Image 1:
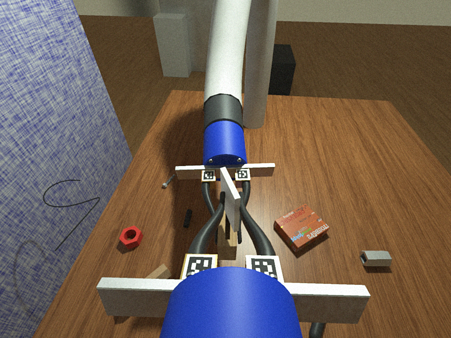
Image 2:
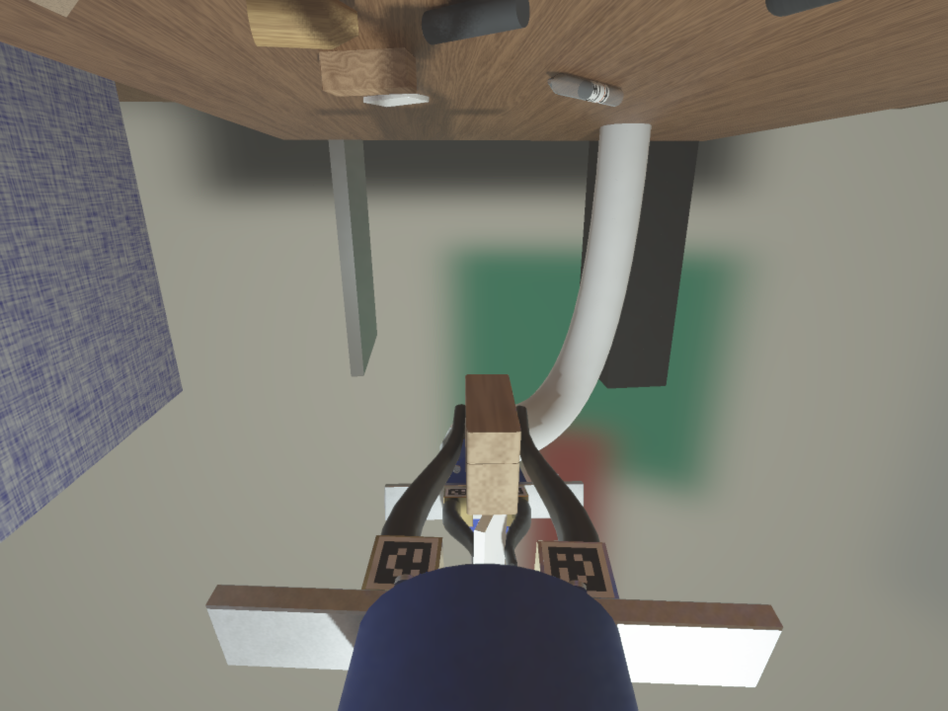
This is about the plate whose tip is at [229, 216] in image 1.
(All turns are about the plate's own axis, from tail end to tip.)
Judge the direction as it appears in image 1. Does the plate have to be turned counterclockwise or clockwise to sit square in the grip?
clockwise
